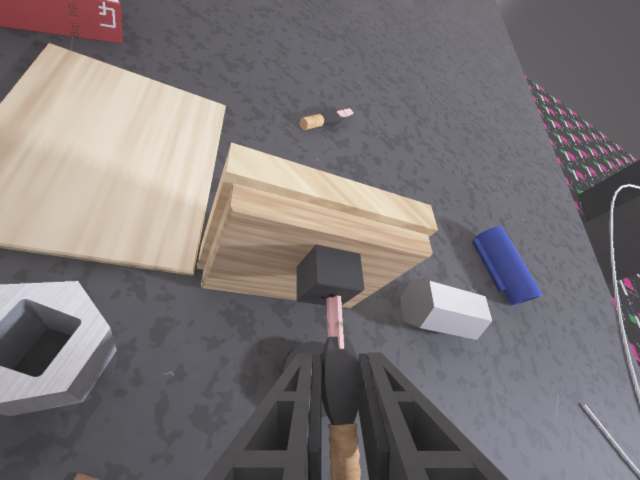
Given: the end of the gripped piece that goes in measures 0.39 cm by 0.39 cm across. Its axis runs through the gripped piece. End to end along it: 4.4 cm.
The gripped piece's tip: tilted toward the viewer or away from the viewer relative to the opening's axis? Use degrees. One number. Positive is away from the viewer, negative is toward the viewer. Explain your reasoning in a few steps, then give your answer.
If it were straight, the gripped piece would be seen about 69° from end-on
It's seen about 77° from end-on
Its tail end leans 77 - 69 = 8° away from the viewer, so its tip points toward the viewer
Answer: -8
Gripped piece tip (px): x=335, y=297
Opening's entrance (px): x=329, y=296
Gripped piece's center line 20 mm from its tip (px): x=340, y=375
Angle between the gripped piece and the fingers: 55°
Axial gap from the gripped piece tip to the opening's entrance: 0.5 mm
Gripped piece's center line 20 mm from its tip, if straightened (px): x=340, y=374
